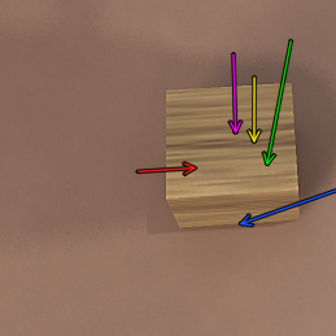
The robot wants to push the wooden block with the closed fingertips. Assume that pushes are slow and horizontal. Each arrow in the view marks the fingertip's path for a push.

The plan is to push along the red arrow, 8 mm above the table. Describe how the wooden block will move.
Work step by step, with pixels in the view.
The push goes from [137, 171] to [194, 168].
In the view, it goes mostly right.
The center of mass is at [234, 156]. Projected to the push's height, it's at [236, 166].
The push's line passes through the center of mass.
Pushing right, through the center of mass, slides it with almost no turn.
Answer: It slides along with almost no turn.
